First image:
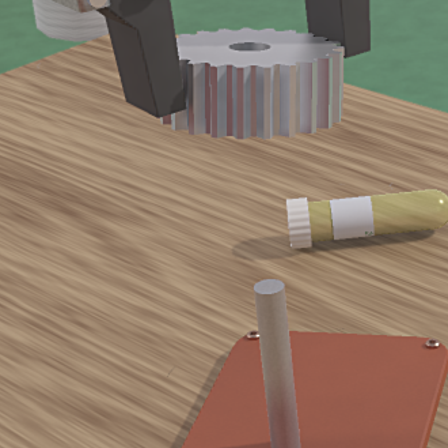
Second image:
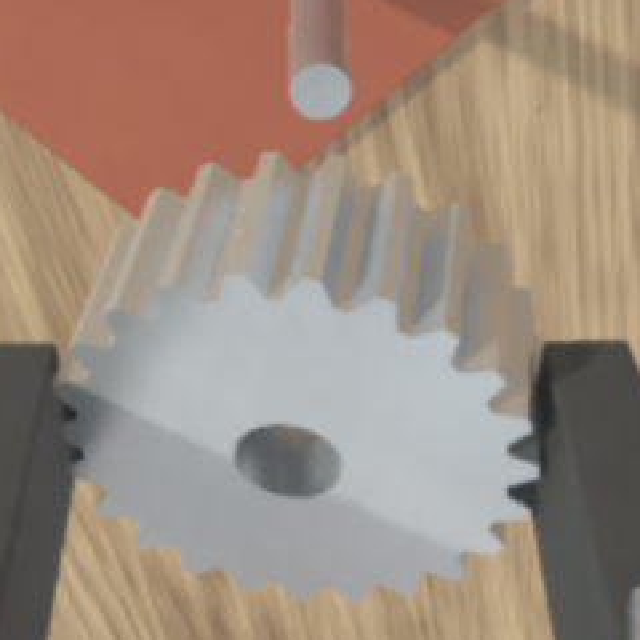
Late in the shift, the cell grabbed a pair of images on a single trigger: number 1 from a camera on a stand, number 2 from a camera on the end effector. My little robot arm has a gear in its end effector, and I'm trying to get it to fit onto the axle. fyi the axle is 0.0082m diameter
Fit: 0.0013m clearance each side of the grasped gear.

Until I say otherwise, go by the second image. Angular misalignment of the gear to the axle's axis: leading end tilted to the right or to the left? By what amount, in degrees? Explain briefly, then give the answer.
Leading end at (314, 337)
10 mm back along its center line: (300, 405)
If it were straight, that would be at (315, 401)
The difference has a component of 15.4 px to the left
At about 9.92 px/mm, that's 15.4 / 9.92 = 1.6 mm
Its rear end leans asin(1.6 / 10) = 9° that way, so its leading end points to the right
Answer: 9 degrees right

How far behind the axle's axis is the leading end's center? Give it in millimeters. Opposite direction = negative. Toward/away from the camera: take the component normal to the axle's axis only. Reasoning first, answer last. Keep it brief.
The second image: leading end at (314, 337), axle at (320, 92)
The first image: leading end at (249, 115), axle at (268, 286)
Let g be the gap along the axis, d the offset away from the second image's camera, and s the offset to the right in the second image
s ≈ -1.4 mm
In the second image it looks 25.3 mm out along the axis: 0.48 g + 0.88 d + 0.01 s = 25.3
In the first image it looks 43.8 mm out along the axis: 0.88 g + 0.41 d - 0.24 s = 43.8
Solving: g = 48.3 mm, d = 2.4 mm
Answer: 2.4

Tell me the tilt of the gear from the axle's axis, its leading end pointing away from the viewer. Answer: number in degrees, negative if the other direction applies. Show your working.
Leading end at (314, 337)
10 mm back along its center line: (300, 405)
If it were straight, that would be at (315, 401)
The difference has a component of 4.6 px away from the viewer
At about 7.26 px/mm, that's 4.6 / 7.26 = 0.6 mm
Its rear end leans asin(0.6 / 10) = 3° that way, so its leading end points toward the viewer
Answer: -3

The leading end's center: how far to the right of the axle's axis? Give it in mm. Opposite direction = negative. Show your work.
Leading end at (314, 337), axle at (320, 92)
Gap along the axis ≈ 48.1 mm
Pushed straight on, it lands at (310, 110)
Its miss has a component of 10.3 px to the left
Scale that way ≈ 7.41 px/mm
Offset = 10.3 / 7.41 = 1.4 mm
Answer: -1.4
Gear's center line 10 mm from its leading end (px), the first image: (249, 76)
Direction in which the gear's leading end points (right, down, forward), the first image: [0.00, 0.95, 0.31]
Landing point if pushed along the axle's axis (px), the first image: (267, 281)

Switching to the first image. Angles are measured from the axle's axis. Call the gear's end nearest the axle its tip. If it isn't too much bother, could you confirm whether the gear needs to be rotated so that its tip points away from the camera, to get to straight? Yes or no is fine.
Yes
